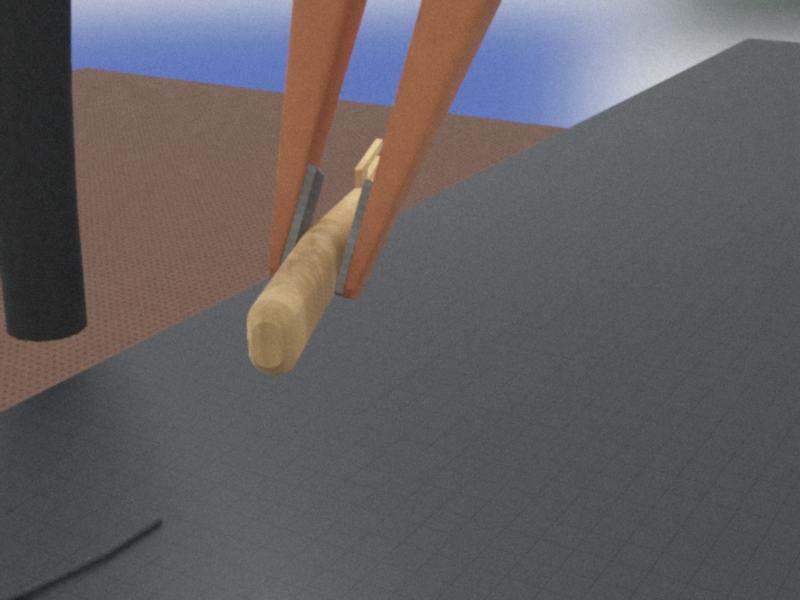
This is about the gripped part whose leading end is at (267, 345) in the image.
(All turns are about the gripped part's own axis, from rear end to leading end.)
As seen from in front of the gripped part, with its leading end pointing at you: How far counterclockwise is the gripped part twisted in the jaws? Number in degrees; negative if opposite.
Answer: 12
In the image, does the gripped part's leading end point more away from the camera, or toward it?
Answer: toward
